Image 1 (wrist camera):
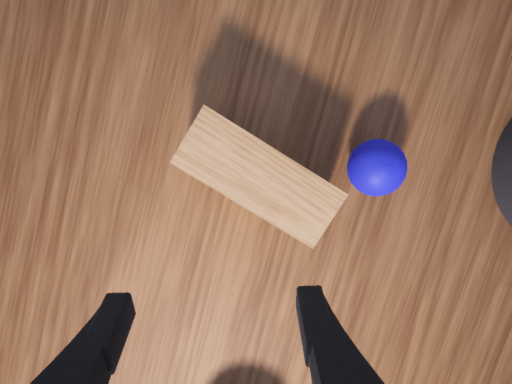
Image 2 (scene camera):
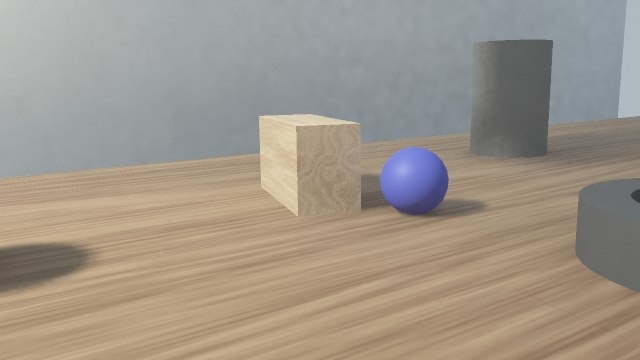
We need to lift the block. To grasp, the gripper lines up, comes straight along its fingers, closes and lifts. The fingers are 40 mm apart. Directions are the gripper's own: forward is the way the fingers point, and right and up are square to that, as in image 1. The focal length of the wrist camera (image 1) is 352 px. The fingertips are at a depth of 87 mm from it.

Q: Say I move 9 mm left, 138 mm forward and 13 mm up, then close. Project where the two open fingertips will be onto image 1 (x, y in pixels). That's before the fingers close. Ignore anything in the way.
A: [182, 109] and [251, 107]

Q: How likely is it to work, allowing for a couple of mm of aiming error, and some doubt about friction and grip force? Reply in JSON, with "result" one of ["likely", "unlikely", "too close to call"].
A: {"result": "unlikely"}
